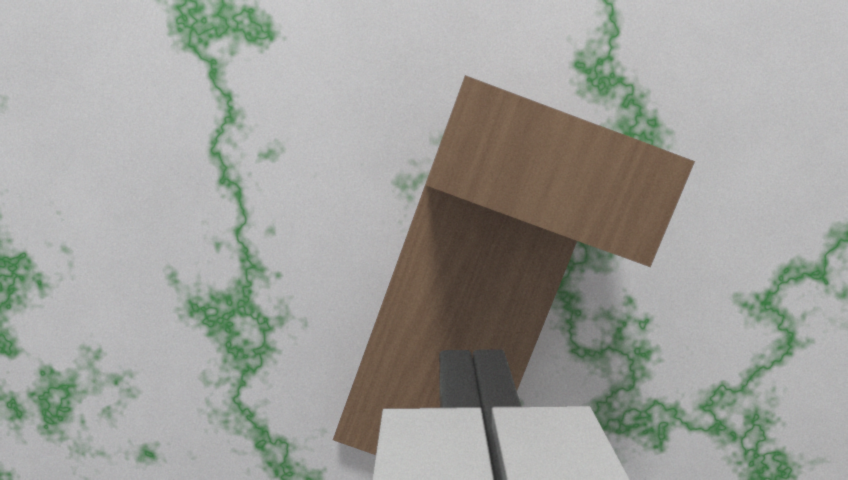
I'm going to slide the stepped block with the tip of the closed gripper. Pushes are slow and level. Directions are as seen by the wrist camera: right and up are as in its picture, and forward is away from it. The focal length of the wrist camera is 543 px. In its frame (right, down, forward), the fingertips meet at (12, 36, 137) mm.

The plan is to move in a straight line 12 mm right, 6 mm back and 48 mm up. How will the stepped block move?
It slides along with almost no turn.

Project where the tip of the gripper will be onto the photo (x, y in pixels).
(523, 190)
